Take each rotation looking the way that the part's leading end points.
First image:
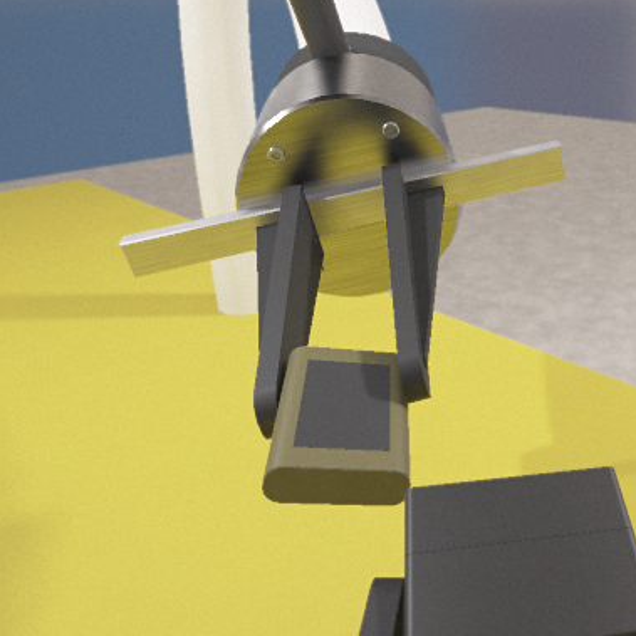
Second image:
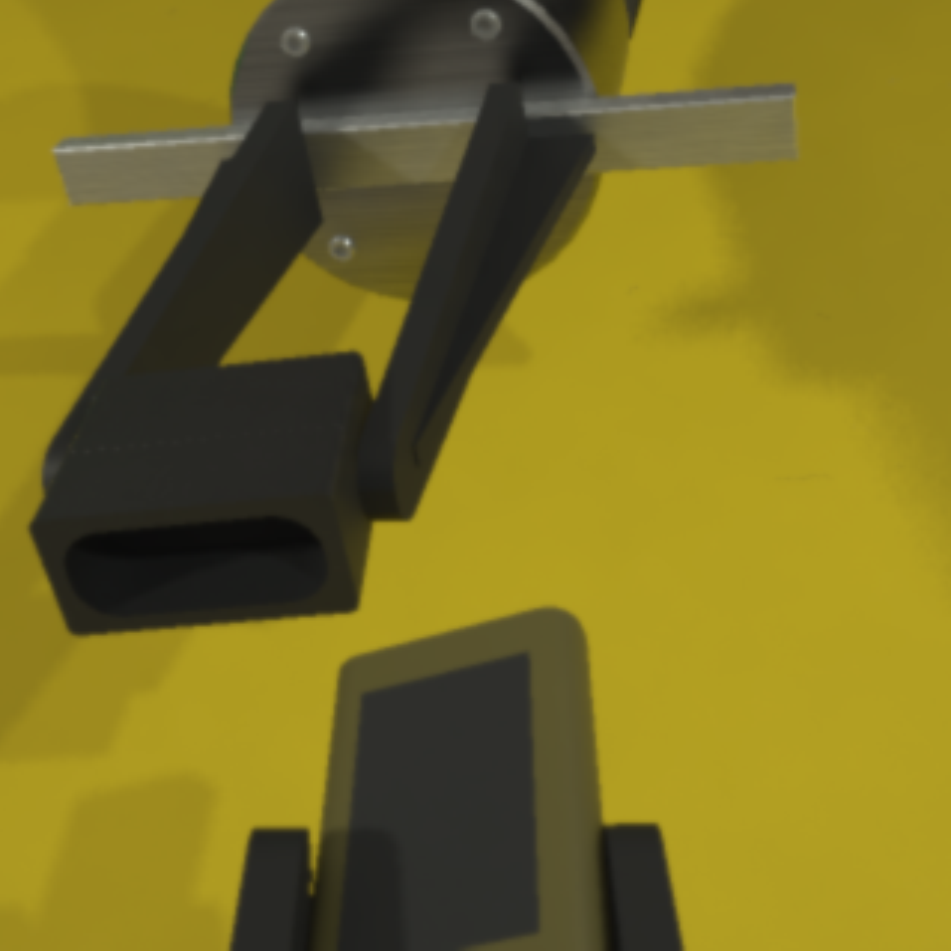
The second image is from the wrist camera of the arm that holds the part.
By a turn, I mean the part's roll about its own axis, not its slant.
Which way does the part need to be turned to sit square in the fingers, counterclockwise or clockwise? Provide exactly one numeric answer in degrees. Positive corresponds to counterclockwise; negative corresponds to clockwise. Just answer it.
-21.1

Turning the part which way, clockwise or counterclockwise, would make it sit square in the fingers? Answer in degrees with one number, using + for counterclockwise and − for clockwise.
-21.1

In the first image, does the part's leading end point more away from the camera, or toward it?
toward
